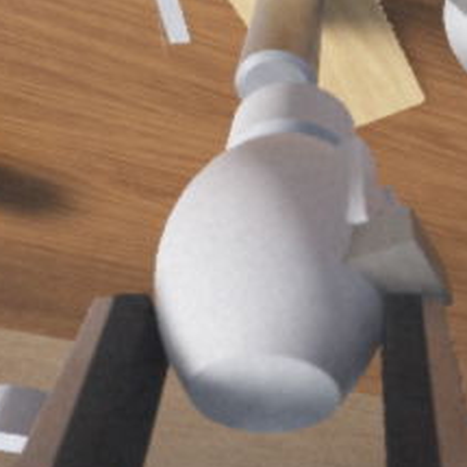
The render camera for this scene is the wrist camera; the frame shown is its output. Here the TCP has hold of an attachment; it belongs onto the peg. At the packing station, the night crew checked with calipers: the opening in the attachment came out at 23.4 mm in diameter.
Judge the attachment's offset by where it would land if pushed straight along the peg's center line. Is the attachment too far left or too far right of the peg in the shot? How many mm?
Right, 6 mm

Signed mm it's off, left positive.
-6 mm

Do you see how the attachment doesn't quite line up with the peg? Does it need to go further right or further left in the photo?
It needs to go further left.

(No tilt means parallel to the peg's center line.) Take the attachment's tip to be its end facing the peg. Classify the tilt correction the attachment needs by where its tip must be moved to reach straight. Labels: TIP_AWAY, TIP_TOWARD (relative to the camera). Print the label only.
TIP_TOWARD

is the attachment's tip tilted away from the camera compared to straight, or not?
yes

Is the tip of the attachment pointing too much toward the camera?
No
